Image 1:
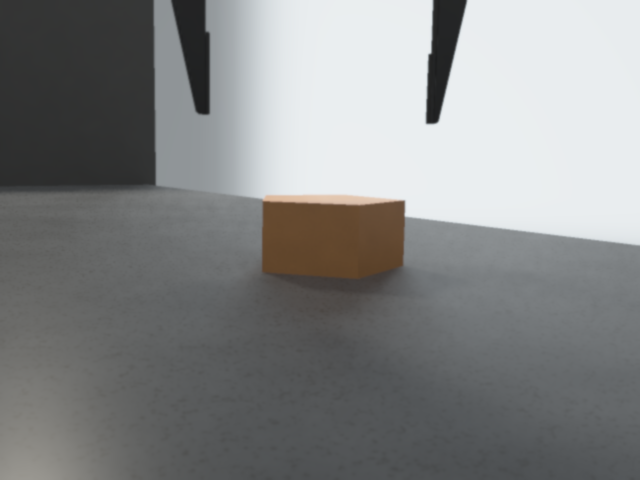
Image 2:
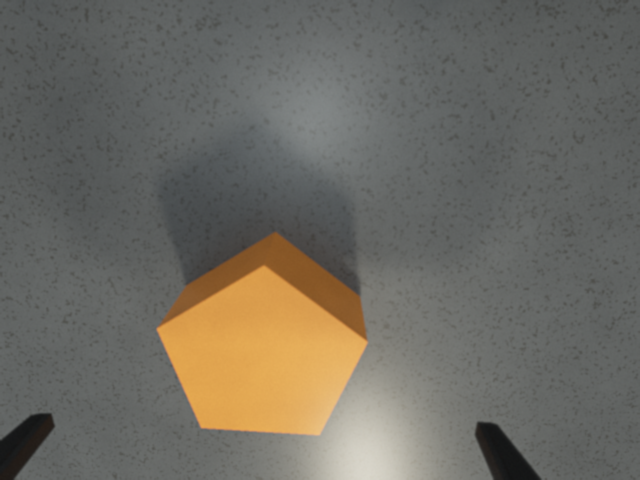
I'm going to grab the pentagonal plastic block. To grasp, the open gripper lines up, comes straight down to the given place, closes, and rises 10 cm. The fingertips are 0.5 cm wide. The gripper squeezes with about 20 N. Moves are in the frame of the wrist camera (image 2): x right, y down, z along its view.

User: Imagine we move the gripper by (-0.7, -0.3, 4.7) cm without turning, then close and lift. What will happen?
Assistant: It's held firmly, and lifts cleanly.

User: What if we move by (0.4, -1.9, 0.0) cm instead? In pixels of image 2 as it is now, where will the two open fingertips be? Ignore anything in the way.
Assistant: (68, 343) and (489, 351)

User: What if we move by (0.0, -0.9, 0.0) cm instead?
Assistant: (54, 382) and (475, 390)

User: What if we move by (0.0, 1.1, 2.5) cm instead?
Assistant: (106, 420) and (444, 426)
